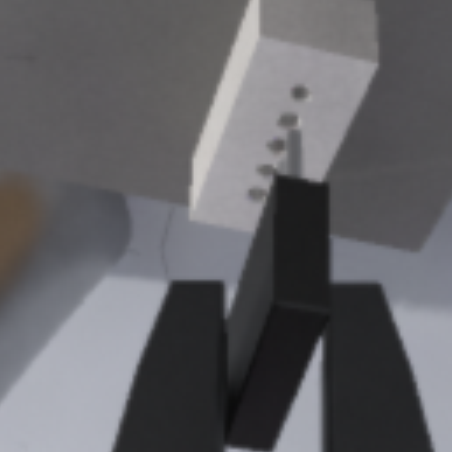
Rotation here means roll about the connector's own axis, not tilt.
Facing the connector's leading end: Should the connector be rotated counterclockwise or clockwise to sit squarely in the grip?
Clockwise
